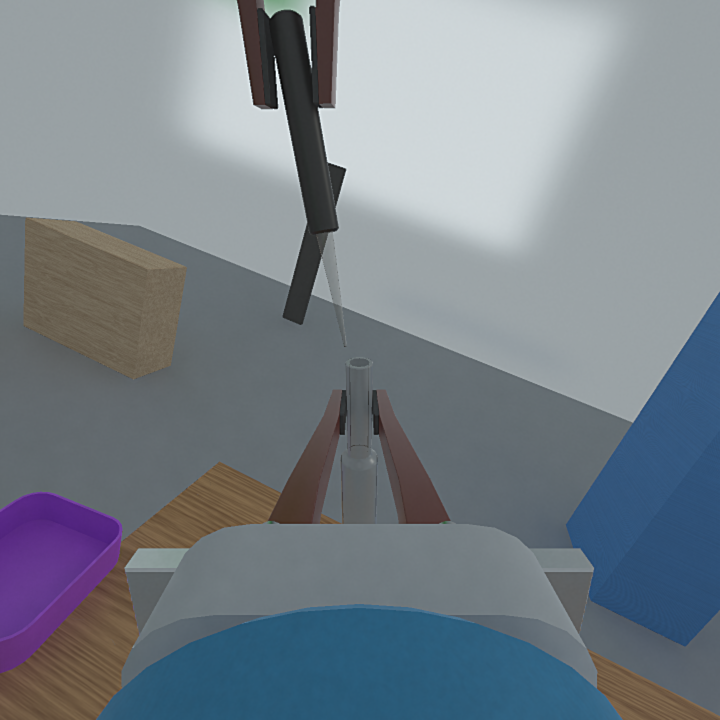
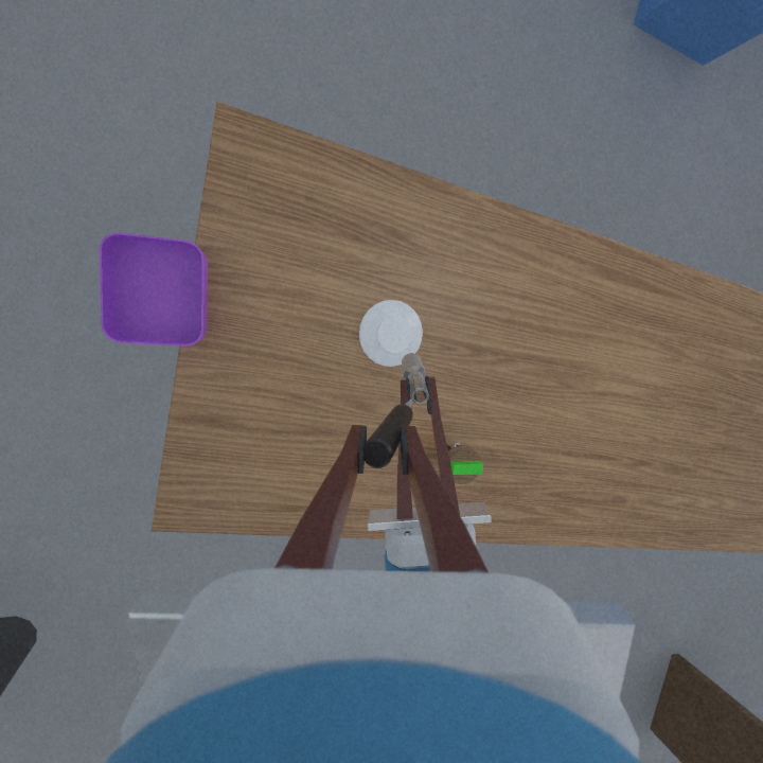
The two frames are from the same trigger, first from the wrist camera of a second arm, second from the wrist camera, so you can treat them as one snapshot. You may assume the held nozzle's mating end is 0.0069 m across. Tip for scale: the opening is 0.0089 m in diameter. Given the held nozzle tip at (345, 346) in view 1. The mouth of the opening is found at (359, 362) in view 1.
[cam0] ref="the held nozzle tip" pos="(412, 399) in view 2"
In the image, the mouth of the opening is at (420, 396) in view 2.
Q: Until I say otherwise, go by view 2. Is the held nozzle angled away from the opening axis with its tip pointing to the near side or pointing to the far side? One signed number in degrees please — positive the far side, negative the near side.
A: 10
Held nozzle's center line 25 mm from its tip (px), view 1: (335, 289)
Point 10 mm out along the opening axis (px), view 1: (359, 341)
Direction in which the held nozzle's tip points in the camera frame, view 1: [0.17, 0.95, 0.27]
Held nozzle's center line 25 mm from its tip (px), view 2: (407, 406)
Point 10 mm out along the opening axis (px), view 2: (421, 400)
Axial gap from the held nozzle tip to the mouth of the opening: 7.5 mm
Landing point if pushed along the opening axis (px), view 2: (411, 396)
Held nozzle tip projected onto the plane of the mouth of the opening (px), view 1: (345, 361)
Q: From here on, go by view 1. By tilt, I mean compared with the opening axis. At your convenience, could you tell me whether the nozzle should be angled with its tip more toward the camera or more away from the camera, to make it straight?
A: Away
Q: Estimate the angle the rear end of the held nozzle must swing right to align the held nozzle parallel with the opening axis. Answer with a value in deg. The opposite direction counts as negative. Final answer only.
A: 9
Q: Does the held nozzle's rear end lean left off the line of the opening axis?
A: Yes
